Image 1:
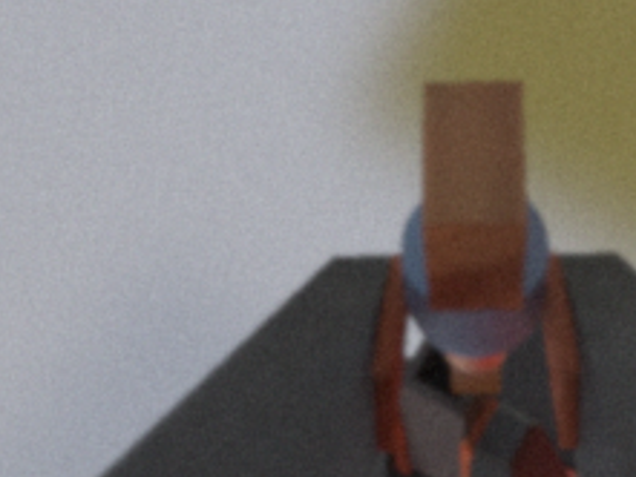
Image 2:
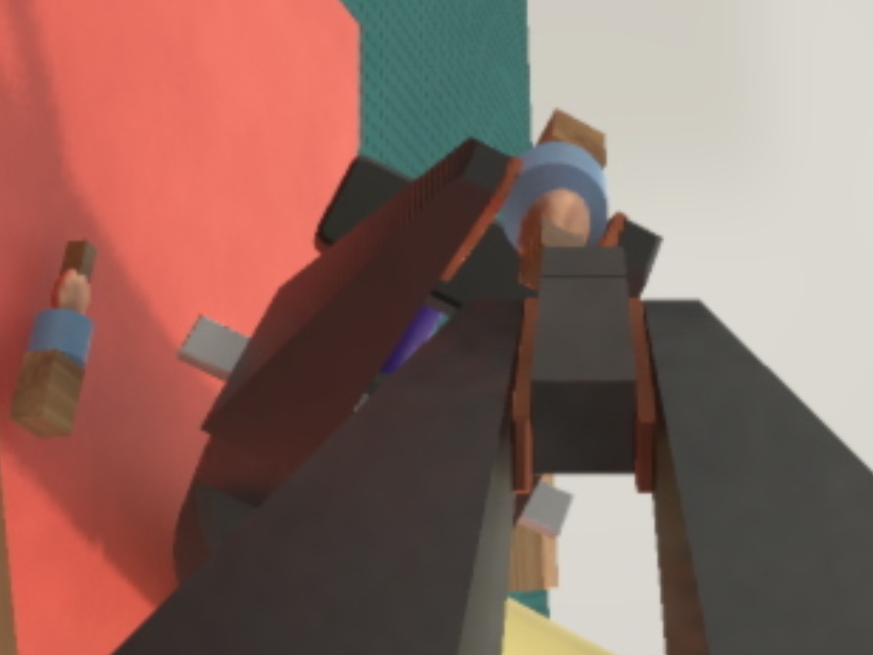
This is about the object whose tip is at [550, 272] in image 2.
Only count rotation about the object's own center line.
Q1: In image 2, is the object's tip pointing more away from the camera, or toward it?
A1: Toward
